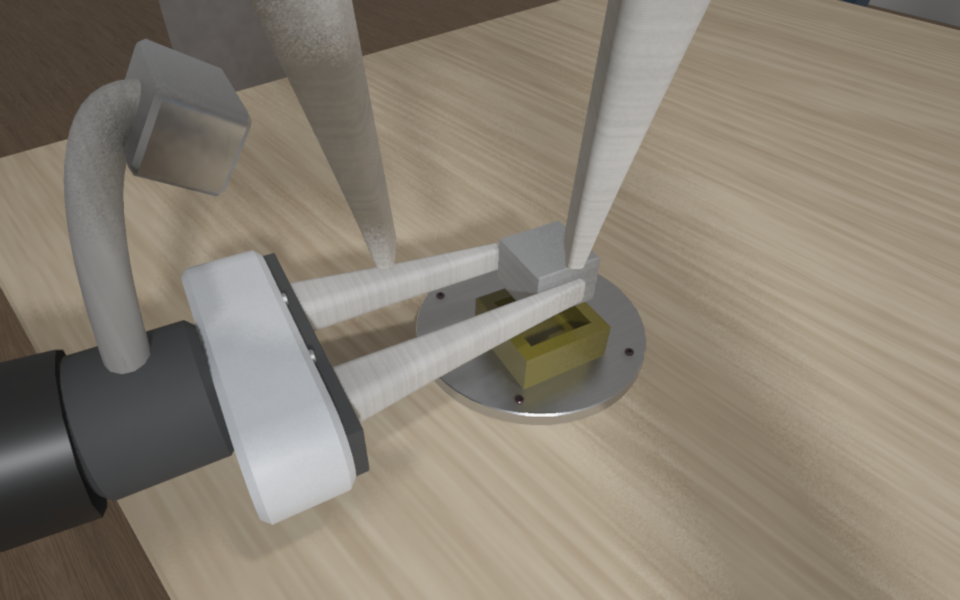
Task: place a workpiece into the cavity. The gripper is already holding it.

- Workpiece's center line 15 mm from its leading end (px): (547, 264)
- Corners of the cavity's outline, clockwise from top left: (493, 302), (551, 281), (591, 322), (531, 346)
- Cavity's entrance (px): (541, 312)
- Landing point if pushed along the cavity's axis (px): (541, 312)

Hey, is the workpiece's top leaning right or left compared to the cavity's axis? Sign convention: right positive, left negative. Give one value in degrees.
0
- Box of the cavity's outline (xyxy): [493, 281, 591, 346]
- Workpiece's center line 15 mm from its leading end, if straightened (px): (547, 264)
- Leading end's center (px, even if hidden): (544, 289)

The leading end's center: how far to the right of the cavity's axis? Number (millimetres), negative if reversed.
-0.3
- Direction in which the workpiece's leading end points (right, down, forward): [-0.03, 0.75, 0.67]
